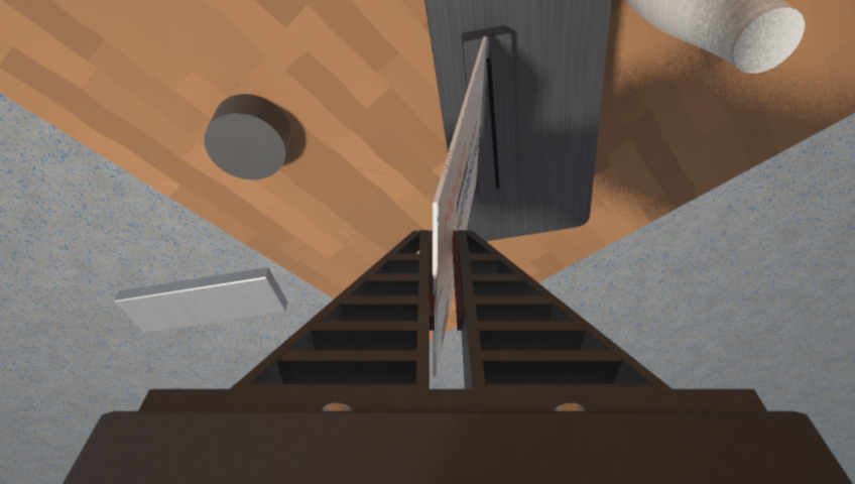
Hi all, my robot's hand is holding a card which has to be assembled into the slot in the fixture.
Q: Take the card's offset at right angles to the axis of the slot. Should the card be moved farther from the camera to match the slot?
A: Yes
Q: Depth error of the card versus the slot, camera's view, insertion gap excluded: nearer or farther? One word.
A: nearer
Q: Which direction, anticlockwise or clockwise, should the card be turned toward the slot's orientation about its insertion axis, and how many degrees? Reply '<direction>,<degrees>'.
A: anticlockwise,8
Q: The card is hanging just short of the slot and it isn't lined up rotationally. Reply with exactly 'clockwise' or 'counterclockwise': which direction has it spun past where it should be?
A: clockwise
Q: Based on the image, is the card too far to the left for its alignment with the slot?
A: Yes
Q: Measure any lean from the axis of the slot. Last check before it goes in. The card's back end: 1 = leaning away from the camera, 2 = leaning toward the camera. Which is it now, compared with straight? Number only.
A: 2
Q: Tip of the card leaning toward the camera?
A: No
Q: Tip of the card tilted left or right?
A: Right
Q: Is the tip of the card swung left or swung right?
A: It's swung right.
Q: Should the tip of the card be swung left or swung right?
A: It should be swung left.
